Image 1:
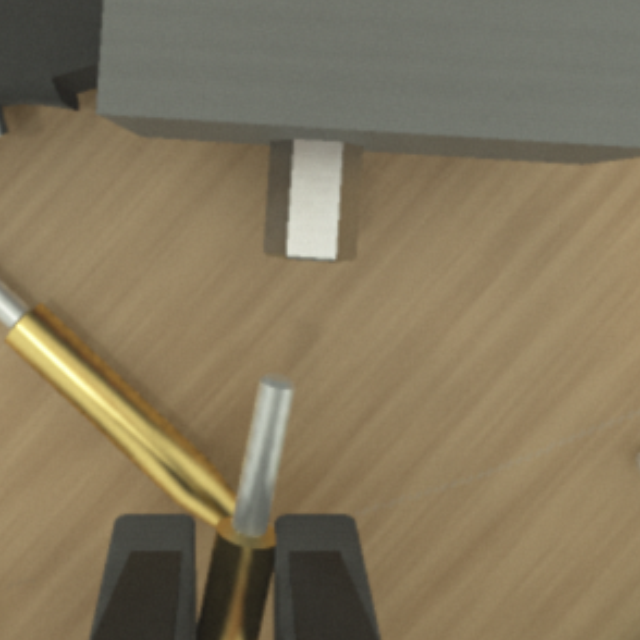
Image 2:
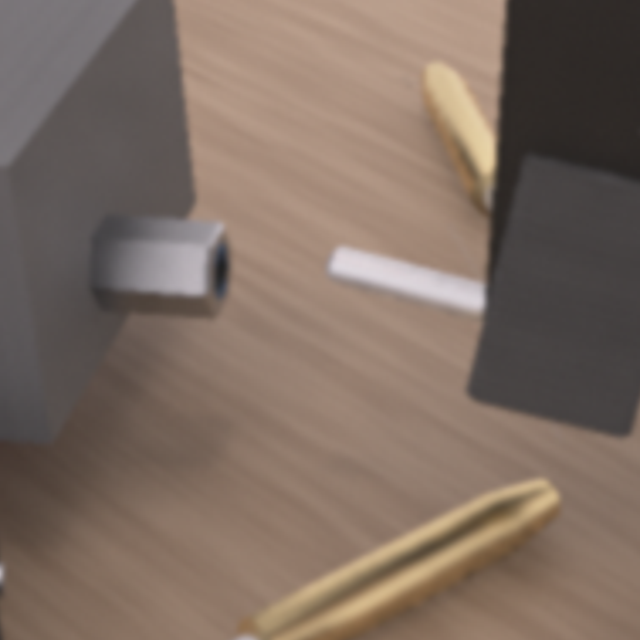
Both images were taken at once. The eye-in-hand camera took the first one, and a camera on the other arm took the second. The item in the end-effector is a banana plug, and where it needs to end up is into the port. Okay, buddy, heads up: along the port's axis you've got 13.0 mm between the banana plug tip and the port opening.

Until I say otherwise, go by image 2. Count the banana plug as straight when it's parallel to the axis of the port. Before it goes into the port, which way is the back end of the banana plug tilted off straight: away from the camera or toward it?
The back end is tilted 2.3° toward the camera.
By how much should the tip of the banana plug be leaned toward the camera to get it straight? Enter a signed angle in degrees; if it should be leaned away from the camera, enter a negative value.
2.3°
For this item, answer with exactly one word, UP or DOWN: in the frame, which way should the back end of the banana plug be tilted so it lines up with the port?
UP
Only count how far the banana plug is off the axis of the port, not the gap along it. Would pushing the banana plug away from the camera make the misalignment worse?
No
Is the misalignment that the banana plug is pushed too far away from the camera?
No
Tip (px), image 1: (278, 377)
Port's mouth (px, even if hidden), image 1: (309, 258)
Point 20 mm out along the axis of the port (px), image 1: (298, 436)
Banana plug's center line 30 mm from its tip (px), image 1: (228, 631)
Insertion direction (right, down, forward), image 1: [0.06, -1.00, 0.02]
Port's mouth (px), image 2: (220, 271)
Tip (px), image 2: (331, 263)
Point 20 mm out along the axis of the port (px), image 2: (402, 284)
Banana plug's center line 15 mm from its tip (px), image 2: (466, 299)
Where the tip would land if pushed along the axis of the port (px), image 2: (211, 255)
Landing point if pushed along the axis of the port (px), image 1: (286, 258)
